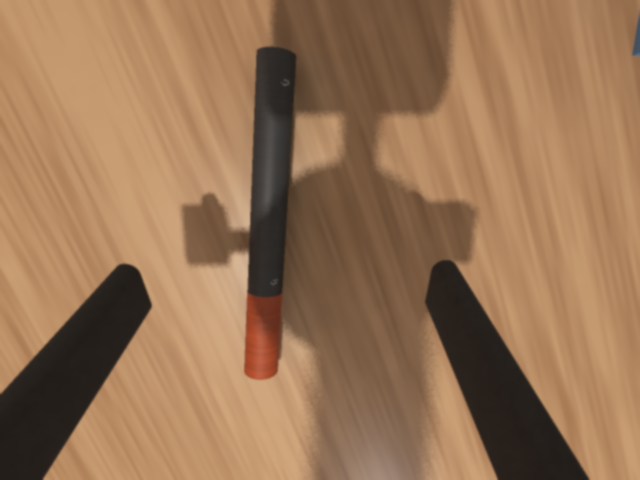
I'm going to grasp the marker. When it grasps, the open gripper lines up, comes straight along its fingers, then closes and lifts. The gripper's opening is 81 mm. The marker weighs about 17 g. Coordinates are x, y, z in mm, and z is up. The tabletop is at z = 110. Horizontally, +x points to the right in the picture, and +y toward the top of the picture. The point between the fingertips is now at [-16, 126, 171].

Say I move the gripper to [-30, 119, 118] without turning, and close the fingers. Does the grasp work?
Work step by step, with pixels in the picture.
Open fingertips: [176, 265] and [356, 263]
Their height above the table: 8 mm
Way in: clear.
The fingers overlap it by 11 mm from their tips.
Width at the pads: 15 mm
Once gripped, the pads press on it about 10° from head-on.
Weight: about 17 g
Center of mass: [268, 227]
The pads can hold that.
Answer: Yes.

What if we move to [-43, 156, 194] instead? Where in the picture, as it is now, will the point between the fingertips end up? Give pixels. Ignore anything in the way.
[139, 183]

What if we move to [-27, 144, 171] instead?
[246, 224]

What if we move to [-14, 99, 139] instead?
[299, 324]

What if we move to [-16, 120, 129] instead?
[297, 267]

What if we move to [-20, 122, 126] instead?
[288, 262]

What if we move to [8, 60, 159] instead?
[357, 448]
